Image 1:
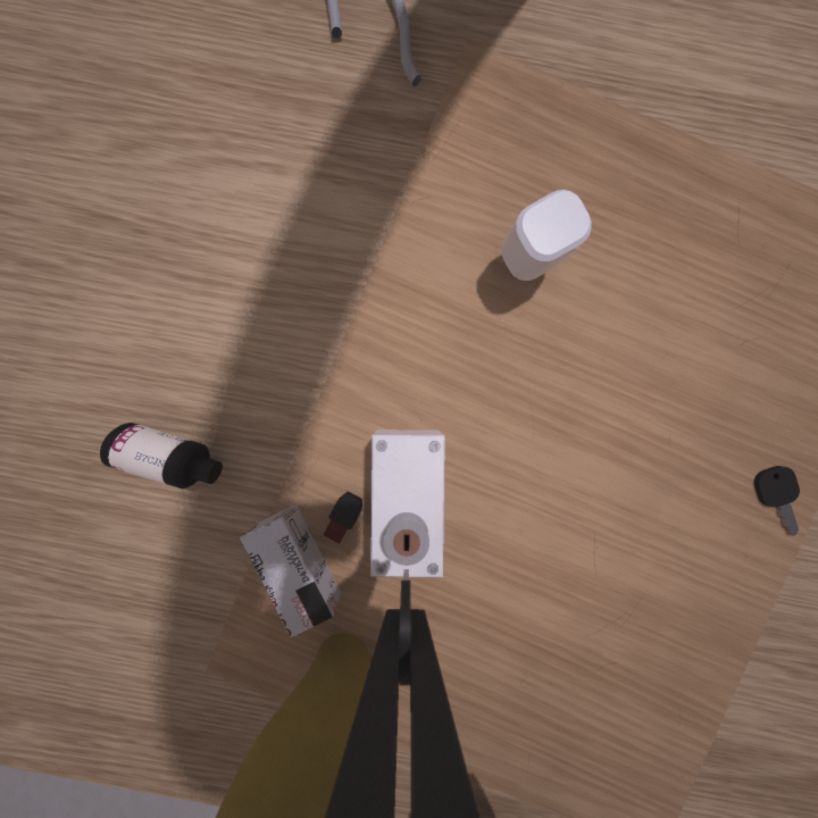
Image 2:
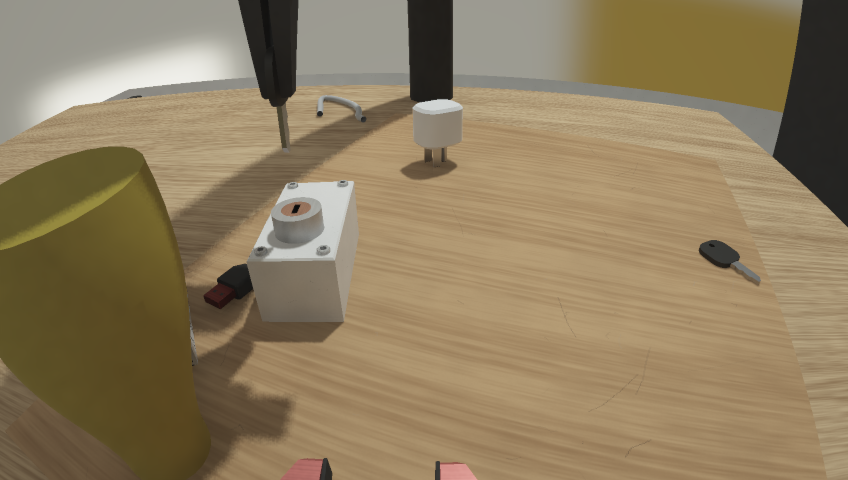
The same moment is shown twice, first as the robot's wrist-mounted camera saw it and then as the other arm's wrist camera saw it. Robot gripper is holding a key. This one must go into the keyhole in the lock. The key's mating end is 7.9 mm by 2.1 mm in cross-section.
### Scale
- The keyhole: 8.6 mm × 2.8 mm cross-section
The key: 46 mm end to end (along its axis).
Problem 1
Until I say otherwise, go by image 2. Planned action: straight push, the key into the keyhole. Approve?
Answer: Yes. It's lined up and straight, so guide it straight in.
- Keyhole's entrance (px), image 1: (406, 542)
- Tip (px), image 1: (406, 572)
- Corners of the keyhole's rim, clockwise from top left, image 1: (403, 534), (409, 534), (409, 551), (403, 551)
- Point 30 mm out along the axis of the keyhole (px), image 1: (406, 574)
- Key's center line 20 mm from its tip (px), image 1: (405, 601)
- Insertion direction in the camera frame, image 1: [0.00, -0.02, 1.00]
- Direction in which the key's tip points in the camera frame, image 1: [0.00, -0.02, 1.00]
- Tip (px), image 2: (287, 151)
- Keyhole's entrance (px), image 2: (296, 208)
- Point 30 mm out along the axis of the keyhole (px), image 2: (286, 146)
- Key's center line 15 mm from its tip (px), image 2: (283, 117)
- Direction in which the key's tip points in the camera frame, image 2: [0.01, 0.85, 0.53]
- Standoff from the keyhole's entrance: 28 mm
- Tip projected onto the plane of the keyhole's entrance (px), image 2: (296, 208)
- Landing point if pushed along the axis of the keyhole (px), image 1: (406, 543)
